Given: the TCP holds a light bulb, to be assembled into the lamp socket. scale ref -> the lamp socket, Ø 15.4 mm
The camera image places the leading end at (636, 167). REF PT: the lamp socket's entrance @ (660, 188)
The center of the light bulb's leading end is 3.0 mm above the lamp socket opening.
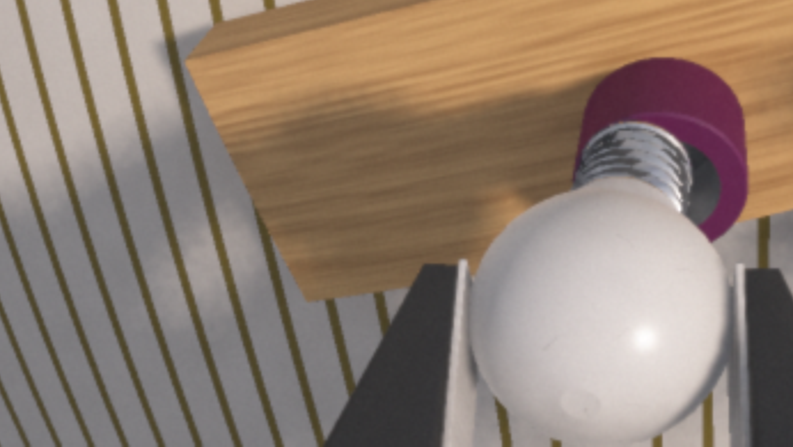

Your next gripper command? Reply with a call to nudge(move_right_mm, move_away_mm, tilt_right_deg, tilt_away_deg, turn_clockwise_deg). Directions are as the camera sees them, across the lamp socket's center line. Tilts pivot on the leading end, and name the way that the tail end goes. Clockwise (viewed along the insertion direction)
nudge(3.1, 4.9, 4, 2, 0)
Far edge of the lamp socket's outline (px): (656, 235)
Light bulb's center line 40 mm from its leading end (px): (586, 379)
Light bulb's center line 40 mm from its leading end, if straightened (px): (616, 394)
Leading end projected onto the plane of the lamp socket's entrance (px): (638, 154)
